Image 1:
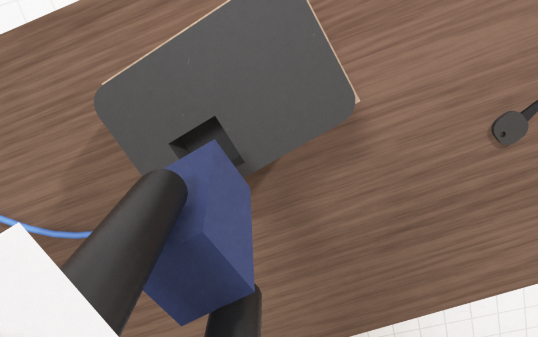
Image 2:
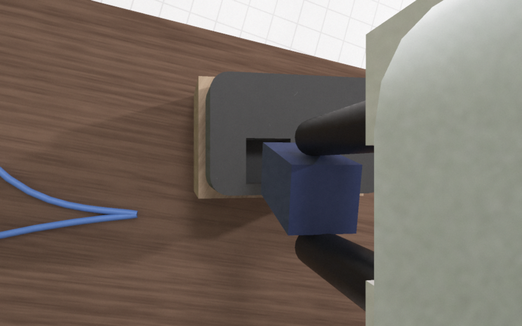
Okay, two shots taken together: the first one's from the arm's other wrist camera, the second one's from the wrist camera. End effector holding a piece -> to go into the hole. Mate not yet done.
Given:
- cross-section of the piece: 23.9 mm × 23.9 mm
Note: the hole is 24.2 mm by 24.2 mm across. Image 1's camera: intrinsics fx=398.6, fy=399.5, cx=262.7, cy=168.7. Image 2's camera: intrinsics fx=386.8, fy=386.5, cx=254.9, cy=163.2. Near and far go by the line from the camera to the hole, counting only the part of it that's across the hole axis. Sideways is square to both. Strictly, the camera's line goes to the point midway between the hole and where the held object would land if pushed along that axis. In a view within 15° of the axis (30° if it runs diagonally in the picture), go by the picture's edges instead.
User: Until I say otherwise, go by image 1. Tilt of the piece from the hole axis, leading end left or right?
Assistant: Left
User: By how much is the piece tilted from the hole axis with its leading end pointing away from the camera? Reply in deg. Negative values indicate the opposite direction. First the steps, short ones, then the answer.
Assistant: Leading end at (206, 179)
50 mm back along its center line: (192, 277)
If it were straight, that would be at (175, 248)
The difference has a component of 22.4 px away from the camera
At about 3.36 px/mm, that's 22.4 / 3.36 = 6.7 mm
Its rear end leans asin(6.7 / 50) = 8° that way, so its leading end points toward the camera
Answer: -8
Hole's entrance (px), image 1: (206, 153)
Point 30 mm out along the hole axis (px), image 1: (194, 176)
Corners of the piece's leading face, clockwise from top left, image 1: (160, 170), (214, 139), (250, 187), (198, 215)
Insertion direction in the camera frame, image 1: [0.02, -0.33, 0.95]
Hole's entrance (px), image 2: (268, 161)
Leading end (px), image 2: (287, 168)
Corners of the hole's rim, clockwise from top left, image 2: (246, 138), (290, 138), (290, 183), (246, 184)
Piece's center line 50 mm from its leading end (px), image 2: (323, 198)
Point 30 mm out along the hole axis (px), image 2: (284, 160)
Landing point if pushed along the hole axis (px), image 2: (272, 167)
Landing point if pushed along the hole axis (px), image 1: (215, 157)
